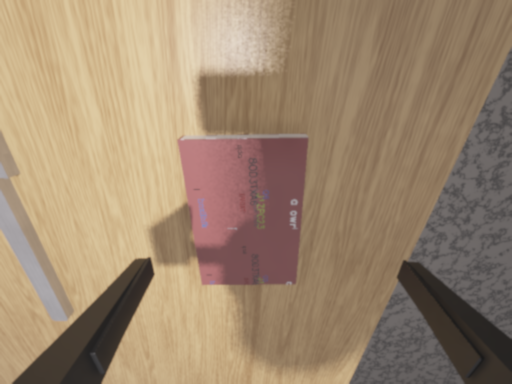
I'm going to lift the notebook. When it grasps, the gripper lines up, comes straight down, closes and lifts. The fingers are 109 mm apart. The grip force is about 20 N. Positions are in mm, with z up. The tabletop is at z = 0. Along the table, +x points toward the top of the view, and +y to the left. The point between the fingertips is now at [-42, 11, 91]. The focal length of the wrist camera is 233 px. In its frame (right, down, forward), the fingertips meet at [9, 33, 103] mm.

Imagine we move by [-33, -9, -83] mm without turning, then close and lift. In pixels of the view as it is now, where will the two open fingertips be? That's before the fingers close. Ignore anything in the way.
[212, 221] and [343, 223]

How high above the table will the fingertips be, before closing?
7 mm

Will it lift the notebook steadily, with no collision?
No.

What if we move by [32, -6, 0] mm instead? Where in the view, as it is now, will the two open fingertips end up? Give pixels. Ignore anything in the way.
[151, 202] and [436, 206]

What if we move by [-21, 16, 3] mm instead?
[126, 302] and [356, 305]

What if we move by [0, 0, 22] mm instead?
[129, 309] and [432, 313]

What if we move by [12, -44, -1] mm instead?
[253, 241] and [509, 245]
